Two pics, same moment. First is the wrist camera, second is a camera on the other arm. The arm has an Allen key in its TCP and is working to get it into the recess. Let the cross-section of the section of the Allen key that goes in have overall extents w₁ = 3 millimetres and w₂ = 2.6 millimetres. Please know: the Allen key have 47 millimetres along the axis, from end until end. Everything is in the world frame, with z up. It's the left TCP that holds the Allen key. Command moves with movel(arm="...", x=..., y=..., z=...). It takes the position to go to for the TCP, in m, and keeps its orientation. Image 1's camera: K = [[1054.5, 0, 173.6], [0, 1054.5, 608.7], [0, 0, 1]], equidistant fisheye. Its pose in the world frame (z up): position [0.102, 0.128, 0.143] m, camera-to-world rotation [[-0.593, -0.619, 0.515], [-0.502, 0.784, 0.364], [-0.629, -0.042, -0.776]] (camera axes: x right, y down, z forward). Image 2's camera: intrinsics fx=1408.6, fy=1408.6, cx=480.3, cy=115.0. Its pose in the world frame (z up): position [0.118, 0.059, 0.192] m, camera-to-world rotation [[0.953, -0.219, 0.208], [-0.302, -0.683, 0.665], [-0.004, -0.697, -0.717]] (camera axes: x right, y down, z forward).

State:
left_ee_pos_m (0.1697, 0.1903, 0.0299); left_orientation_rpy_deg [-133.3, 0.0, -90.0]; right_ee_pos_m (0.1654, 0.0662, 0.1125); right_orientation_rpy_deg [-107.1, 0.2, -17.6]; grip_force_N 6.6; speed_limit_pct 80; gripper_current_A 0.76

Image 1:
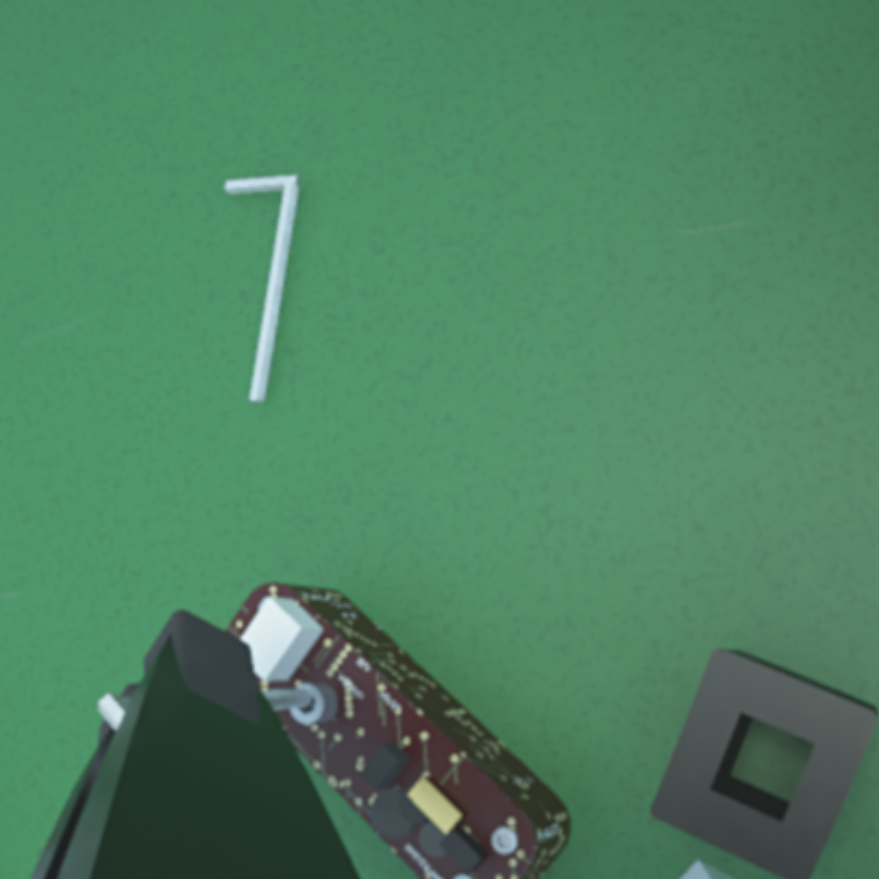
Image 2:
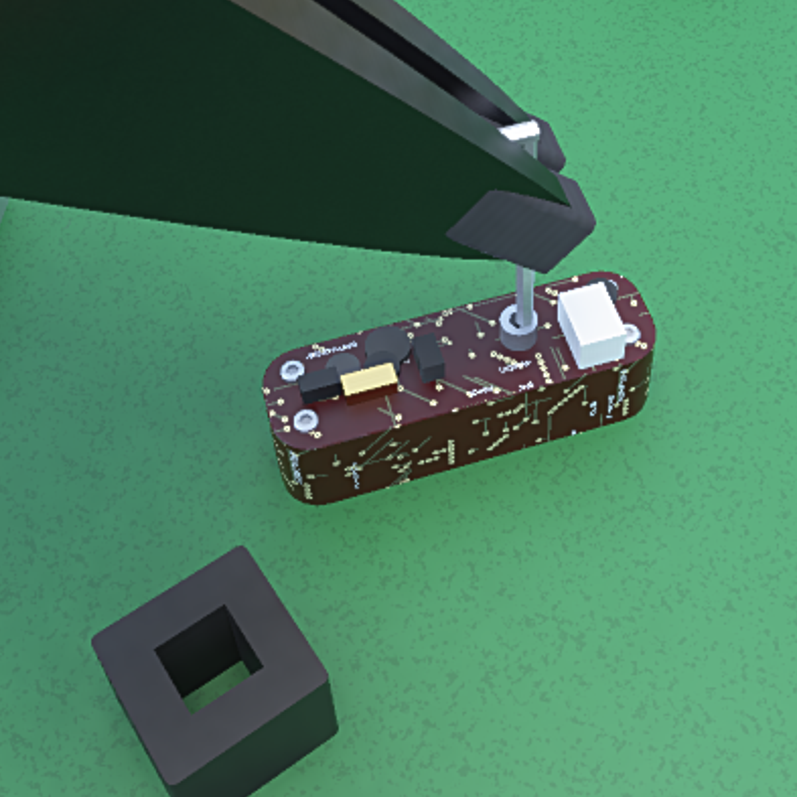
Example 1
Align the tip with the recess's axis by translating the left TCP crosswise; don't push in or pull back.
movel(arm="left", x=0.1689, y=0.1909, z=0.0299)
